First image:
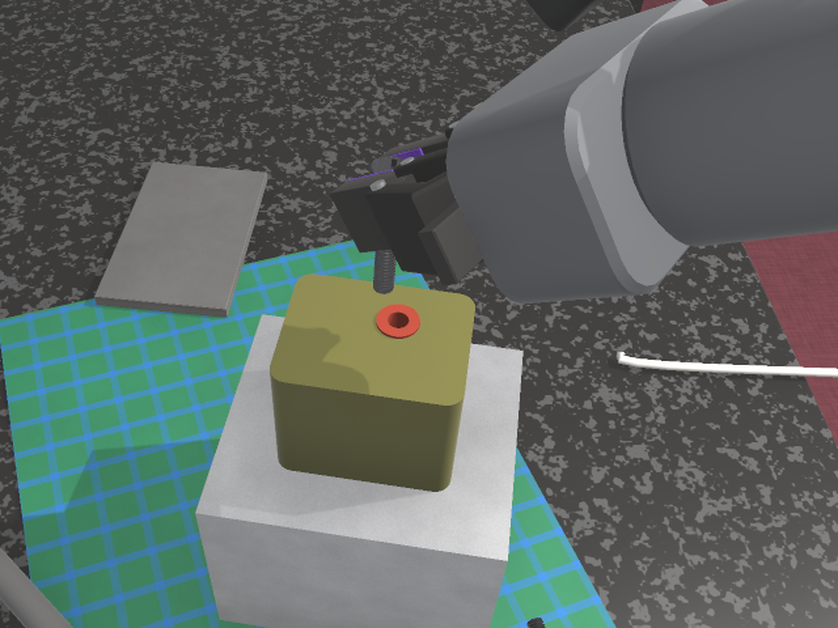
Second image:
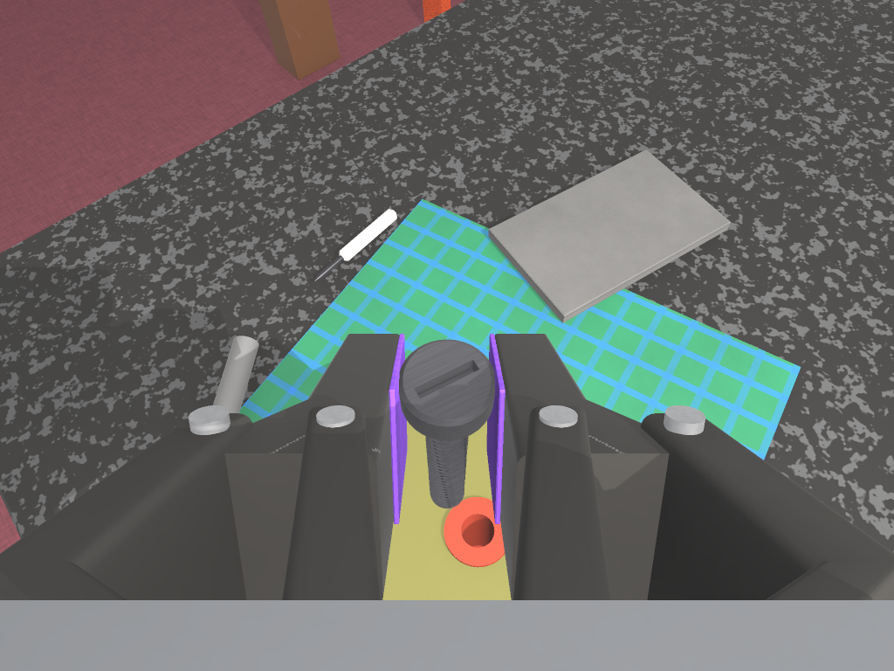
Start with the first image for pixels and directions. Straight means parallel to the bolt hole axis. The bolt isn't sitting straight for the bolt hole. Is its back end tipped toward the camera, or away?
Away

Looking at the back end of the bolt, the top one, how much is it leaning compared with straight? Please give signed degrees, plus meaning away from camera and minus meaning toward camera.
+3°

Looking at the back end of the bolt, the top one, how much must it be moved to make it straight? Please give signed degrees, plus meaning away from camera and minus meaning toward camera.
-3°

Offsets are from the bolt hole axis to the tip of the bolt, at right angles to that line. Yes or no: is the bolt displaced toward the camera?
Yes

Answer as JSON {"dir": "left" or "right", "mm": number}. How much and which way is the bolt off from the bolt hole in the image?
{"dir": "left", "mm": 6.3}

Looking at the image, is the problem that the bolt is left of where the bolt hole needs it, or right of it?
It's left of it.

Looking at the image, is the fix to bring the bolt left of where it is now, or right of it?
The fix is to bring it right.
